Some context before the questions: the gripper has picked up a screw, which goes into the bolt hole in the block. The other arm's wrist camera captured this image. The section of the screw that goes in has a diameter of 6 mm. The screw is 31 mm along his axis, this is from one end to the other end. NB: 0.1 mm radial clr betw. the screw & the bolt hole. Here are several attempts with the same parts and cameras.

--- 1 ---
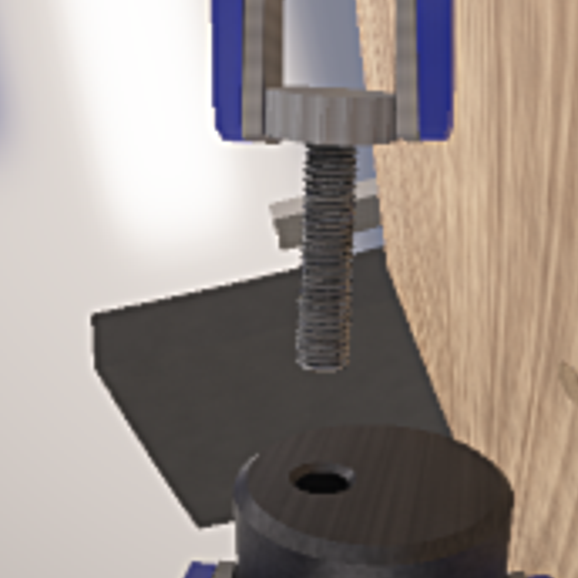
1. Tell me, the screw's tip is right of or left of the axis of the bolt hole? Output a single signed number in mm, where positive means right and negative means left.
-0.1
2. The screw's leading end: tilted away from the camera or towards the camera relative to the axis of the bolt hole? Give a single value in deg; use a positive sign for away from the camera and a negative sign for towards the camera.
0.2
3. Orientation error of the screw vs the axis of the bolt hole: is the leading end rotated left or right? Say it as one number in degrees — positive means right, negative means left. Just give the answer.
-1.1

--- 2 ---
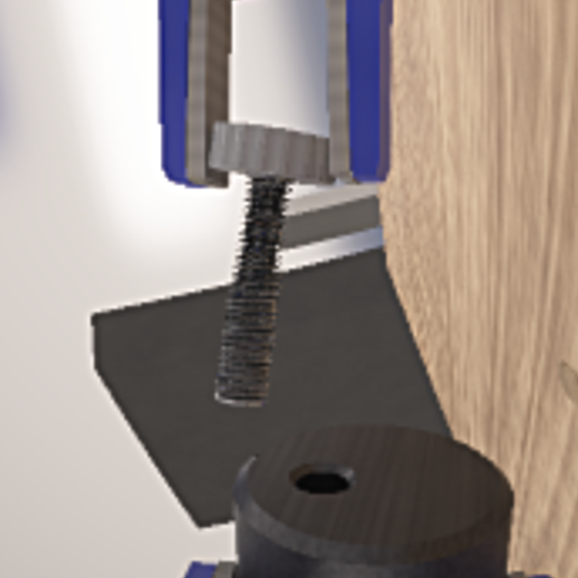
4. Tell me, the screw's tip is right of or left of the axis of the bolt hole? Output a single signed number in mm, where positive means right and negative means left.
-9.3
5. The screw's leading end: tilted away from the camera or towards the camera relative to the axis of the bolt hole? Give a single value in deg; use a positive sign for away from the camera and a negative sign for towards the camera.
-13.3
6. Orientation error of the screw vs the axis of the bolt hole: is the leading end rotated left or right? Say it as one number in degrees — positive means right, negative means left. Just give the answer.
-7.2

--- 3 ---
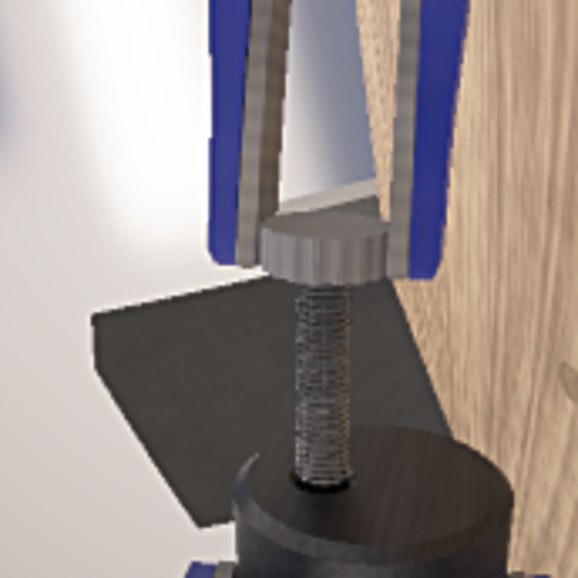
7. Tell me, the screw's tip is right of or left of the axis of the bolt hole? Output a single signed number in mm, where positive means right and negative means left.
0.0
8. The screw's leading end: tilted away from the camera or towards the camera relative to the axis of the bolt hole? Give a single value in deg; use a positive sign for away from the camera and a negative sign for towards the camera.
-0.3
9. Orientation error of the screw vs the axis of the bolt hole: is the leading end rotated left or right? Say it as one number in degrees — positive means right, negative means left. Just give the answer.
-0.1

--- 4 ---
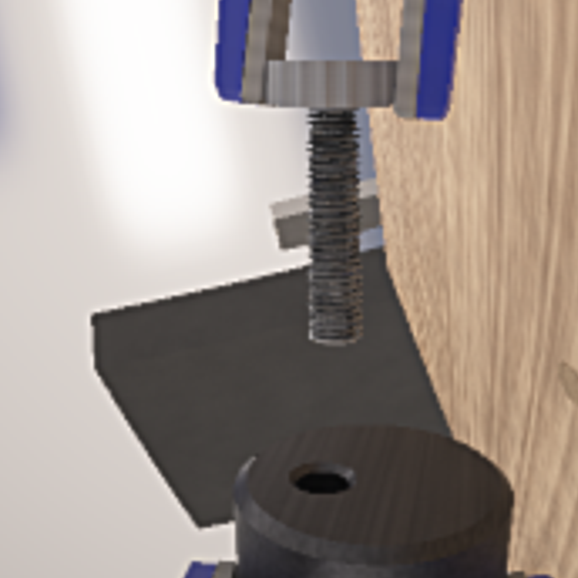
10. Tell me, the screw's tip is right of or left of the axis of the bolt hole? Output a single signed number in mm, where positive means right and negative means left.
1.3
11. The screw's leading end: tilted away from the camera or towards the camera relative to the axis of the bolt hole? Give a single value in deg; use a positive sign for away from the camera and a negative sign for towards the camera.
-2.7
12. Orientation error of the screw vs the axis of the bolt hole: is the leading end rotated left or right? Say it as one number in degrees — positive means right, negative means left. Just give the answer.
1.9

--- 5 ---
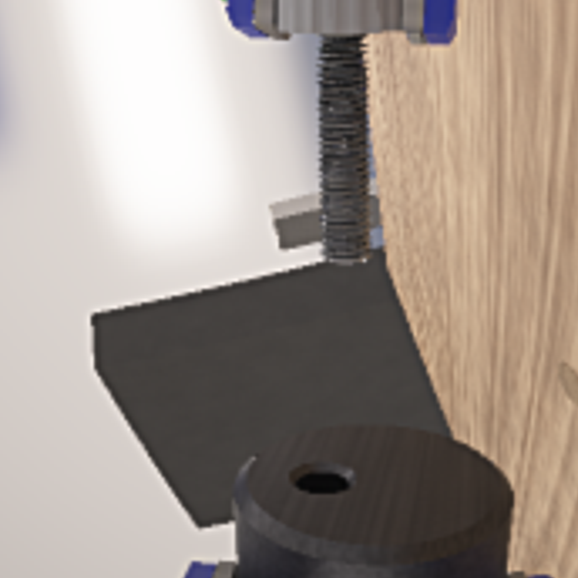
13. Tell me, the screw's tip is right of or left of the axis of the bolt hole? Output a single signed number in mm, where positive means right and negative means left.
2.3
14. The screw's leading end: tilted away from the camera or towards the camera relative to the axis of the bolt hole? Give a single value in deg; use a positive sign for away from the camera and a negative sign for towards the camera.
2.4
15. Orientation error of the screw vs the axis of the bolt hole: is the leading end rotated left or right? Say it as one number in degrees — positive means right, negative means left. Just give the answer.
2.6

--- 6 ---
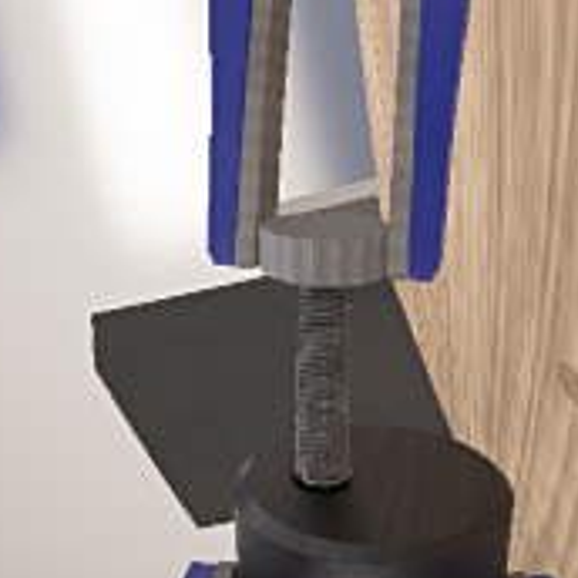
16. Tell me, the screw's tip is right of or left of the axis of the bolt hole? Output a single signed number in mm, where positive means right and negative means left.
0.0
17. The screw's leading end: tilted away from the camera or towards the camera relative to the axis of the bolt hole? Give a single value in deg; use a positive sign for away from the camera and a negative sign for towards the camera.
0.0
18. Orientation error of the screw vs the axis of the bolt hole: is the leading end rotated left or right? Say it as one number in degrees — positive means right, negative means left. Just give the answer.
0.0

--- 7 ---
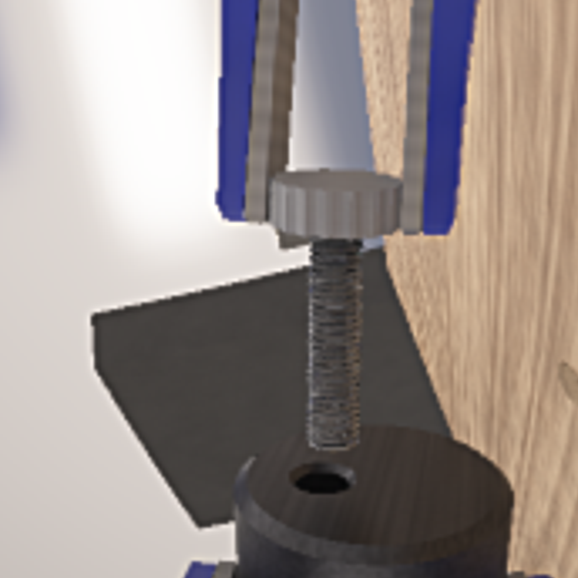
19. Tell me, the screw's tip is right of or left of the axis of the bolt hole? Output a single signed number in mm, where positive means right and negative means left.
1.2
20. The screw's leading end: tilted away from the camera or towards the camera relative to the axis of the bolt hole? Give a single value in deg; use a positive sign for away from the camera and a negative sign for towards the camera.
0.0
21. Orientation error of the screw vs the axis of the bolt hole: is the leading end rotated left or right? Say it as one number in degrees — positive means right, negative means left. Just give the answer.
0.0

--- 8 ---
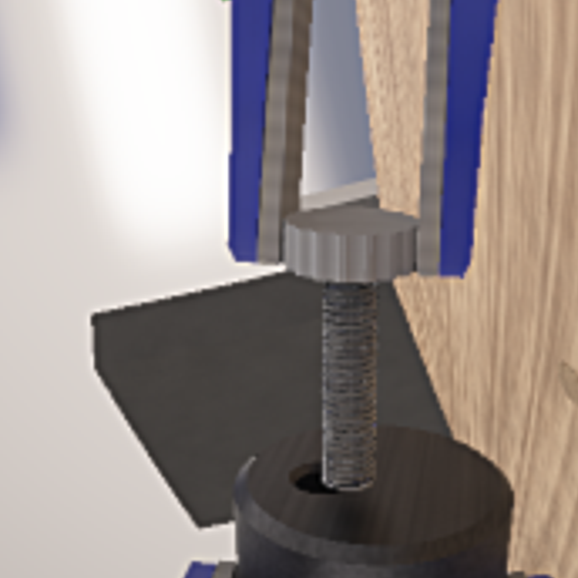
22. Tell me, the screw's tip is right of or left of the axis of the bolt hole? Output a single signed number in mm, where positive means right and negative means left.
3.0
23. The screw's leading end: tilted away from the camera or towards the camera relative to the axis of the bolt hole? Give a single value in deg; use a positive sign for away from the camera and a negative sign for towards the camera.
-0.4
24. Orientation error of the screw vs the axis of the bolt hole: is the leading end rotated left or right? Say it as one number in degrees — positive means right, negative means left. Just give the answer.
0.4
